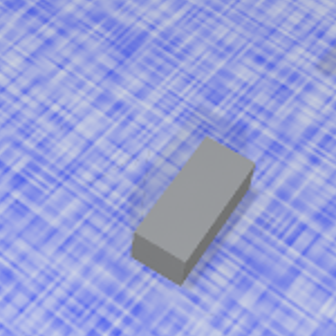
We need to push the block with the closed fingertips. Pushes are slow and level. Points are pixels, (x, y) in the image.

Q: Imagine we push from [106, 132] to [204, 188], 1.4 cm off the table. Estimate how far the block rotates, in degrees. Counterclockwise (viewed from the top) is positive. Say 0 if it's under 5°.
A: -28
